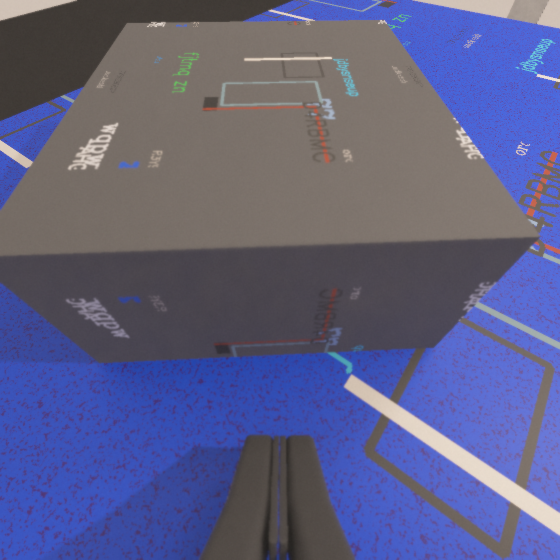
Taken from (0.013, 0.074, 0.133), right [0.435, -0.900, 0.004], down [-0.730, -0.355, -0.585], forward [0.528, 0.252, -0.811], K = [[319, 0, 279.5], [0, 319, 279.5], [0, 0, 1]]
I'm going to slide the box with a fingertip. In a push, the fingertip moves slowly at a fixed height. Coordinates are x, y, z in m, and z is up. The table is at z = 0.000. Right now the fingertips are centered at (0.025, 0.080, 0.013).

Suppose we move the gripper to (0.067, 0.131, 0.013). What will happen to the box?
It slides, and turns clockwise by about 5° (seen from above).

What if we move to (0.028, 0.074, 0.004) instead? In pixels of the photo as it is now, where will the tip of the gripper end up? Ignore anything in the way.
(299, 462)
